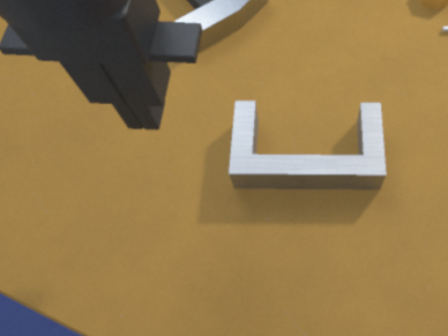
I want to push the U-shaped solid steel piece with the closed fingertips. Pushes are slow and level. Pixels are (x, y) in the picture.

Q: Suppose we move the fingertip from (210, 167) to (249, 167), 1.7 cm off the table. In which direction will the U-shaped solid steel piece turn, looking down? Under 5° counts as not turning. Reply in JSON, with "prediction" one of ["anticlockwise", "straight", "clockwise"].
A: {"prediction": "straight"}
